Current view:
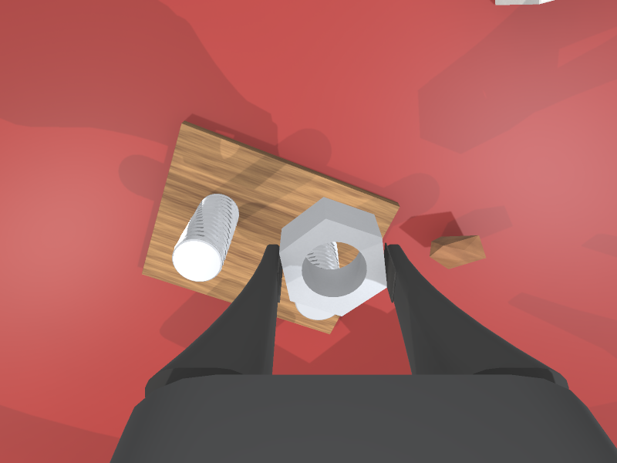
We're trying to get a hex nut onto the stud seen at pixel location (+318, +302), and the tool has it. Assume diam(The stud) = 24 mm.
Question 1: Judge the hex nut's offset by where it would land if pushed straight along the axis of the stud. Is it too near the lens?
Yes
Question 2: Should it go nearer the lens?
No
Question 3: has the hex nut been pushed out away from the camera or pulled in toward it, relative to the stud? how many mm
pulled in toward the camera, 36.9 mm
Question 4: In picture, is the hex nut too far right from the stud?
Yes
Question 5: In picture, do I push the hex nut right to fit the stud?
No
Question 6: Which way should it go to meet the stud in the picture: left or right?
Left
